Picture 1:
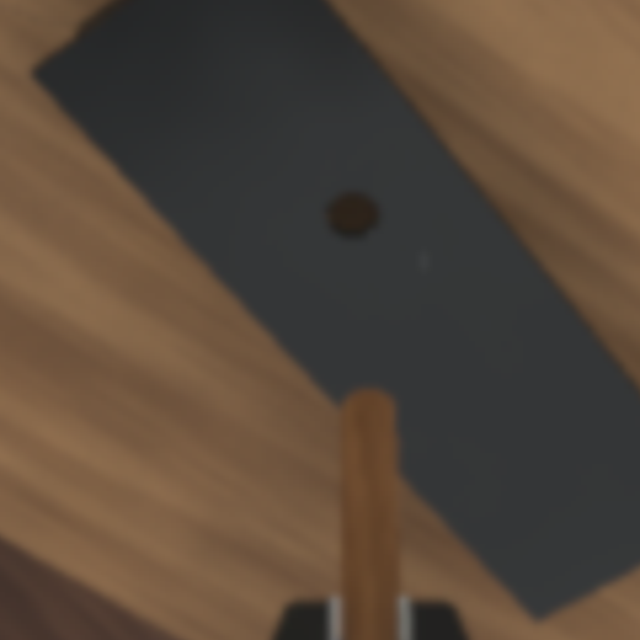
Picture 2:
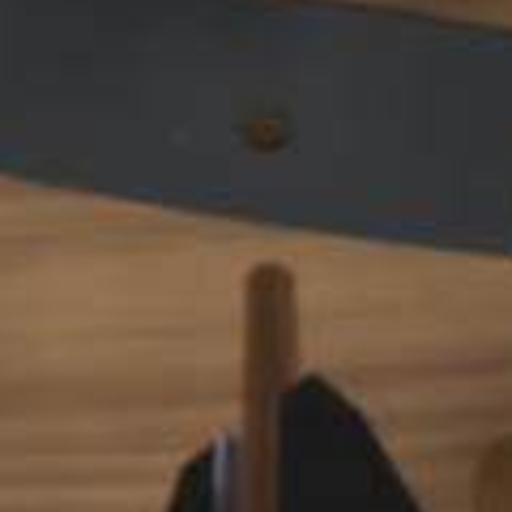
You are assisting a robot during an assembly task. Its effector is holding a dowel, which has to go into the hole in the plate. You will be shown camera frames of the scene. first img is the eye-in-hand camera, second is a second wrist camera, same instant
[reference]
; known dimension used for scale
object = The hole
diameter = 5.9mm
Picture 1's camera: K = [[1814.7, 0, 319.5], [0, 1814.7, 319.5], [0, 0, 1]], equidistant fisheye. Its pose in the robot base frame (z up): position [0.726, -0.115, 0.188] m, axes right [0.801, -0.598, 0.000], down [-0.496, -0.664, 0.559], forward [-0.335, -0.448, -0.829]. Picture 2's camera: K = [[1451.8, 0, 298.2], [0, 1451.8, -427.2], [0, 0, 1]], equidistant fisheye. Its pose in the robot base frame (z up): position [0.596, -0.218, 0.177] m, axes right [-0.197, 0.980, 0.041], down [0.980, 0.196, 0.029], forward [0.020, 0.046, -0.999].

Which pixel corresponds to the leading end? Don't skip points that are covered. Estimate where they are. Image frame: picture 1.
(368, 410)

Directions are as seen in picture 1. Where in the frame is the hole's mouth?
(352, 216)

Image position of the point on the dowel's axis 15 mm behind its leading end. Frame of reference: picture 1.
(369, 516)

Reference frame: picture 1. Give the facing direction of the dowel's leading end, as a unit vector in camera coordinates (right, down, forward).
[0.01, -0.59, 0.80]

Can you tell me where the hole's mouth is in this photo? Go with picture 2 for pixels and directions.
(266, 128)

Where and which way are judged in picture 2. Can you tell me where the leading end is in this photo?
(270, 284)

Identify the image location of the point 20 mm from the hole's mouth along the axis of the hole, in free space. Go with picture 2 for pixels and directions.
(269, 200)

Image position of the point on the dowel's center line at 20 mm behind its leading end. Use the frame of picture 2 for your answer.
(271, 387)

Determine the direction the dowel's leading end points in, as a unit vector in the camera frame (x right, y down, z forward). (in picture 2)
[-0.02, 0.01, 1.00]

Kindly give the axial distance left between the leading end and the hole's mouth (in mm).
37 mm

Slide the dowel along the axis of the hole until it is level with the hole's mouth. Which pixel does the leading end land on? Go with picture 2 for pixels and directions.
(263, 136)

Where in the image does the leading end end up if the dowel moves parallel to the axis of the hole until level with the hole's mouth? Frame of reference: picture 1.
(361, 212)

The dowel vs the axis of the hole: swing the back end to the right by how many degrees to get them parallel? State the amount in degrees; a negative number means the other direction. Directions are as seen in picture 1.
1

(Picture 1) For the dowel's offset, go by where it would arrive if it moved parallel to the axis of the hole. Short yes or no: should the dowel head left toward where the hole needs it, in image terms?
Yes

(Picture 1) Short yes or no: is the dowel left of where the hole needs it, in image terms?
No

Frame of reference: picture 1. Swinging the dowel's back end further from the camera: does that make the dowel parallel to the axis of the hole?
no

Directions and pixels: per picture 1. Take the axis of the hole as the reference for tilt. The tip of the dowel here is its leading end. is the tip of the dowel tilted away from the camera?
no

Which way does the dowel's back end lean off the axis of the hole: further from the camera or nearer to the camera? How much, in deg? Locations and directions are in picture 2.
nearer, 2 degrees

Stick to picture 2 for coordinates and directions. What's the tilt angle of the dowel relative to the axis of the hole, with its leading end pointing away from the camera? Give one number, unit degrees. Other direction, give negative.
2
